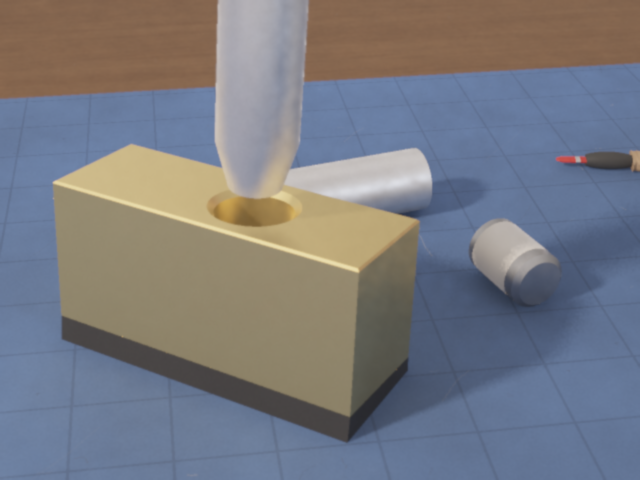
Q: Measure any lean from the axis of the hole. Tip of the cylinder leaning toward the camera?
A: No
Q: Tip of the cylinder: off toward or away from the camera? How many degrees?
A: Away, 2°
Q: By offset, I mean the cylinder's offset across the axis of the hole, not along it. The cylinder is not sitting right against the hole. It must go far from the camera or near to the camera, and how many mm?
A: Far from the camera, by 8 mm.
